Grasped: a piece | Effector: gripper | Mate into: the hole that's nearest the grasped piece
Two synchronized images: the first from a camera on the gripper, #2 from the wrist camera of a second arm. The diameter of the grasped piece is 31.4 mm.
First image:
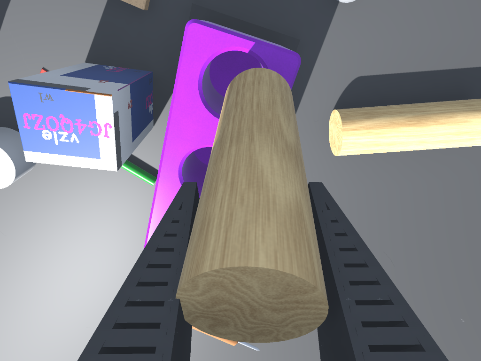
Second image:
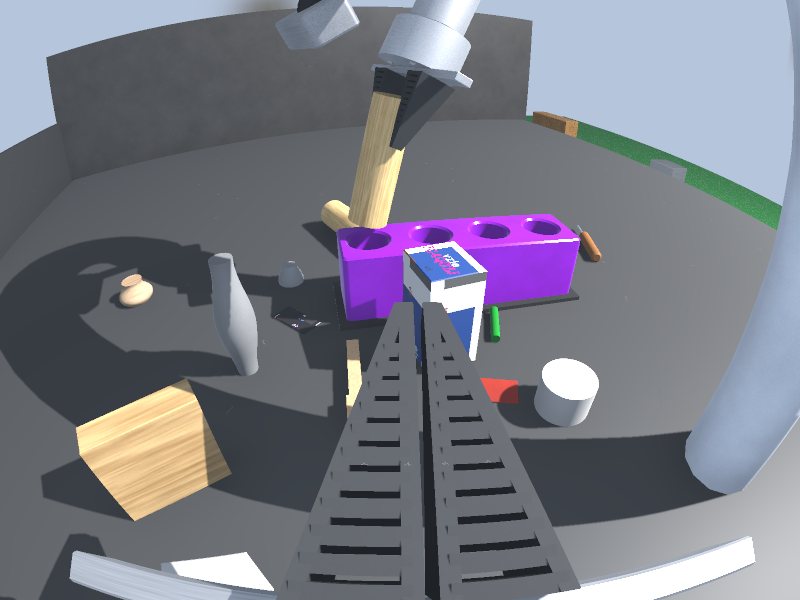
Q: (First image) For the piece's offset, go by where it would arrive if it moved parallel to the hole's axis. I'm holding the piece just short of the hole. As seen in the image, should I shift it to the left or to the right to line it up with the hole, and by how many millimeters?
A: To the left, 11 mm
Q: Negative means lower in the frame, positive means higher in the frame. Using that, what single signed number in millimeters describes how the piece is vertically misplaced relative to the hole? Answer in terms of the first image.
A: -5 mm
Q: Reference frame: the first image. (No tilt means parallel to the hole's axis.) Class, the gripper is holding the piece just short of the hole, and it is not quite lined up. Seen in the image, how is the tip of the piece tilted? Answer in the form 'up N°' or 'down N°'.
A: up 12°
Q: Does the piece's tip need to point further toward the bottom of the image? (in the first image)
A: Yes
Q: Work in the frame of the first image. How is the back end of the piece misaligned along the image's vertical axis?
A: Tilted down
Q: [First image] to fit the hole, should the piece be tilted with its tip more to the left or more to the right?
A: left
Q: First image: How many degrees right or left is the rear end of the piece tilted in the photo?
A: 4° left.
